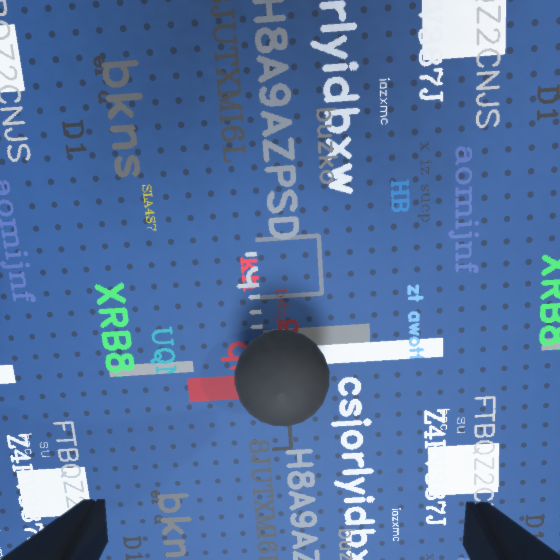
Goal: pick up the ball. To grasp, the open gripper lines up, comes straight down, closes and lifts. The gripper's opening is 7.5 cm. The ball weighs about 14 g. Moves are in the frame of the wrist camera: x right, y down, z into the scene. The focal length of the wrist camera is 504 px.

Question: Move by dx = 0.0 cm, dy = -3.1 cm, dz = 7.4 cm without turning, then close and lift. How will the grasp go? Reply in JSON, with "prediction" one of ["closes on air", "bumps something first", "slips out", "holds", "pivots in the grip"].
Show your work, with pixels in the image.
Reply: Open fingertips: [178, 334] and [387, 335]
Their height above the table: 2.3 cm
Way in: clear.
The fingers overlap it by 0.7 cm from their tips.
They meet a corner or a slope.
That's too steep for friction to hold.
Answer: {"prediction": "slips out"}
